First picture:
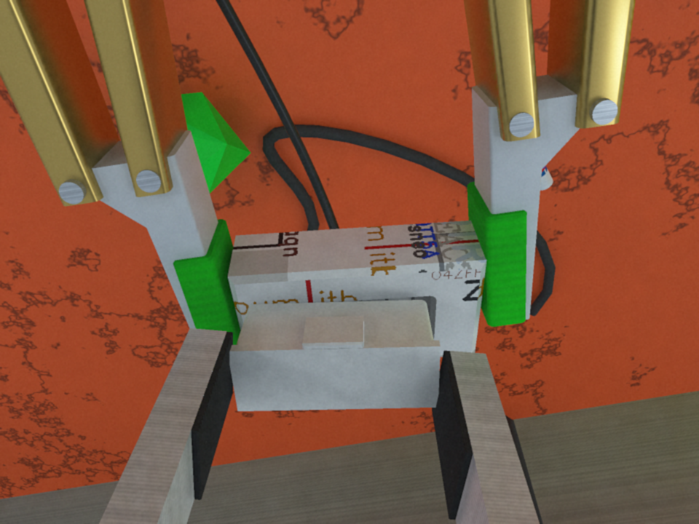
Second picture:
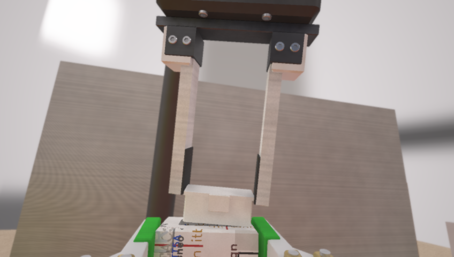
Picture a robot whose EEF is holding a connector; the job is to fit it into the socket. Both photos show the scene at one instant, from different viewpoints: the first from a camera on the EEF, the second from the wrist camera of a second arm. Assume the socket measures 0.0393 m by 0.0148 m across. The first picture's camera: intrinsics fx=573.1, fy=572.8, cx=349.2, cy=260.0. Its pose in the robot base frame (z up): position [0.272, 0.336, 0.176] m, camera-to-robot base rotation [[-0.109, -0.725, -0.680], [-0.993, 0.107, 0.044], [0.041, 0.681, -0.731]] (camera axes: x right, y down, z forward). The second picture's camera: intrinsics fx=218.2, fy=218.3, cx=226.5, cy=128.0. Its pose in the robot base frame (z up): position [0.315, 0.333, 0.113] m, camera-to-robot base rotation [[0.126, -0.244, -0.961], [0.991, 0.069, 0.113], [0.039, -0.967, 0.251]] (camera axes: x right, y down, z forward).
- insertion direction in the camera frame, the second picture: [-0.04, 0.98, -0.18]
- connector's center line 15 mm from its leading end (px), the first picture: (335, 371)
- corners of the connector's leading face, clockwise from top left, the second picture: (186, 211), (247, 216), (250, 227), (182, 222)
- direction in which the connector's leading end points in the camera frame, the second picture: [-0.10, 0.99, 0.01]
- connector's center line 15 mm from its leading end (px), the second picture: (219, 194)
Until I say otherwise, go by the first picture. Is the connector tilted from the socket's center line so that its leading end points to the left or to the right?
right
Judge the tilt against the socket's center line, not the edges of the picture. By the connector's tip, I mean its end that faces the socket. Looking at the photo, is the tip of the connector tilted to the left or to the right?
To the right.
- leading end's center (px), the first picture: (338, 329)
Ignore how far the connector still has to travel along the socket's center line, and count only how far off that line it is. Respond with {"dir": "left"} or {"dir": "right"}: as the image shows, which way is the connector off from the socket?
{"dir": "left"}
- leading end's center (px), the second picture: (216, 219)
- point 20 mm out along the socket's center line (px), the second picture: (214, 188)
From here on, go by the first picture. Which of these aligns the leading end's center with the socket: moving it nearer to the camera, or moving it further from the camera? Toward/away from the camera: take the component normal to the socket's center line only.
further
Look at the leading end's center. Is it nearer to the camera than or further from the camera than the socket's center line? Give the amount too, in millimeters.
nearer, 1.3 mm
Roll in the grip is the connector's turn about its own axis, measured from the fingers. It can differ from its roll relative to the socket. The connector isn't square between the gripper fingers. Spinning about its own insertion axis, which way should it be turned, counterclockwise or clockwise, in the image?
clockwise
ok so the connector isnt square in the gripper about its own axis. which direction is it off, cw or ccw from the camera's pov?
ccw
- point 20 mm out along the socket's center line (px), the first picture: (353, 396)
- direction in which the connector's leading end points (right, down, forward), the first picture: [0.02, -0.46, 0.89]
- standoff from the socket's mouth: 2.4 mm
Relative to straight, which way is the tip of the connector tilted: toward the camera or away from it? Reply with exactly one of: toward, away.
away
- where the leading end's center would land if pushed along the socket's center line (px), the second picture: (216, 223)
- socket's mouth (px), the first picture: (349, 325)
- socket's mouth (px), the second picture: (212, 222)
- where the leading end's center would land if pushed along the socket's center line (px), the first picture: (338, 321)
